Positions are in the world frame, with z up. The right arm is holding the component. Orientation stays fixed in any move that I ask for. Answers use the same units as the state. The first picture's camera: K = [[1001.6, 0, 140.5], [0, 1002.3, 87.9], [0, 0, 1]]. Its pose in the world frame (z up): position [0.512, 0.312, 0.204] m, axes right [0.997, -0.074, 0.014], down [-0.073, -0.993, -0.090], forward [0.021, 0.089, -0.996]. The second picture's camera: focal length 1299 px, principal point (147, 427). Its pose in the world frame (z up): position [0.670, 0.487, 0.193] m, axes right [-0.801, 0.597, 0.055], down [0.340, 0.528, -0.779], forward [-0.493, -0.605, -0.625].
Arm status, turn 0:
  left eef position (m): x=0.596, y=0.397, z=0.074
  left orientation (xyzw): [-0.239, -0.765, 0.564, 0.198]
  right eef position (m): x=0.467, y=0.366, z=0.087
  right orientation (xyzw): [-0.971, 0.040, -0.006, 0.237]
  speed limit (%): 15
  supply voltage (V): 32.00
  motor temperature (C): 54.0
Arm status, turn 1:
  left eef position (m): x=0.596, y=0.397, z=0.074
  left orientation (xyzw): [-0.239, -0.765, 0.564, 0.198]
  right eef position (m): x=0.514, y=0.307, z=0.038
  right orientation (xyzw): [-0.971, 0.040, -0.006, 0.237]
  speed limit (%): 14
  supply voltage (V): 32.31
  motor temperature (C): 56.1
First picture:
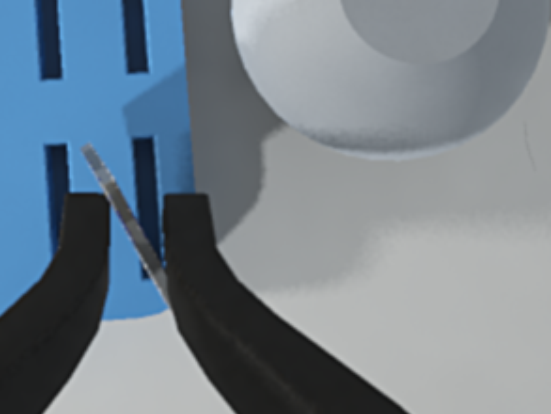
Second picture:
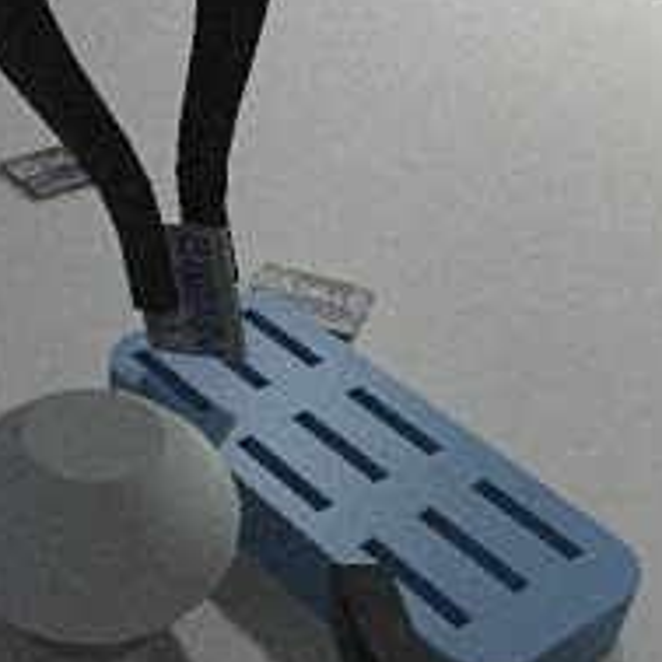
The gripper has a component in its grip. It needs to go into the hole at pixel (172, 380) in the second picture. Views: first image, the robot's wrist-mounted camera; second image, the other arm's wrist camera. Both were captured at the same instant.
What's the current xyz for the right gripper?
x=0.514, y=0.307, z=0.038
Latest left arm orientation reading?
[-0.239, -0.765, 0.564, 0.198]
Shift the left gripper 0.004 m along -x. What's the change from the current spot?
x=-0.004, y=0.000, z=0.000
